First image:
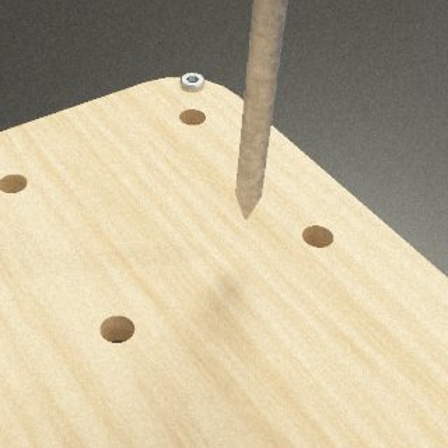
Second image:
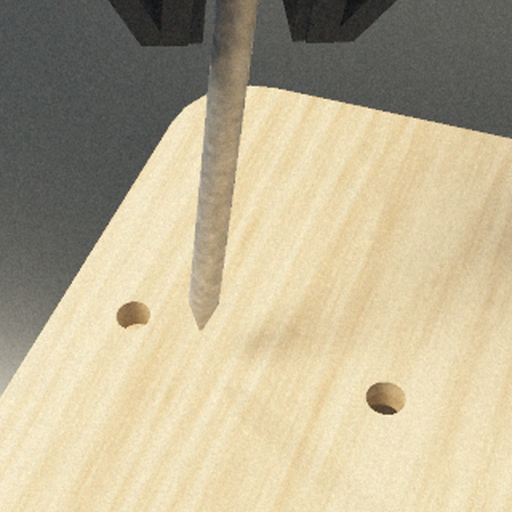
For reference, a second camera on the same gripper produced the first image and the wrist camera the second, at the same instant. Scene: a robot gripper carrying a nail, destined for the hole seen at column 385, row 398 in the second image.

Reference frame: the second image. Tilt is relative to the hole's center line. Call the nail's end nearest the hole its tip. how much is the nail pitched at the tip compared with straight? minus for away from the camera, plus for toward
+4°
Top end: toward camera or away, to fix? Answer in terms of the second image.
toward
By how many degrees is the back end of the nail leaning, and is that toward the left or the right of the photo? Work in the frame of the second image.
7°, toward the right.
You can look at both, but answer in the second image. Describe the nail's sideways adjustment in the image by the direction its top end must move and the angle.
Left, 7°
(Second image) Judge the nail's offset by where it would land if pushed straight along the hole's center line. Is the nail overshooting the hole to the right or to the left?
left
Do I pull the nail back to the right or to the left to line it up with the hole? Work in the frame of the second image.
right
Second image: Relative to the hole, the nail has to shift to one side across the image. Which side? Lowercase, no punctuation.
right
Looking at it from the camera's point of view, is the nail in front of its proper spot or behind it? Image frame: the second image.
behind
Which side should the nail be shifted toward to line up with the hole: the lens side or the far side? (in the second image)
the lens side
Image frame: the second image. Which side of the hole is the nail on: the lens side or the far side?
the far side
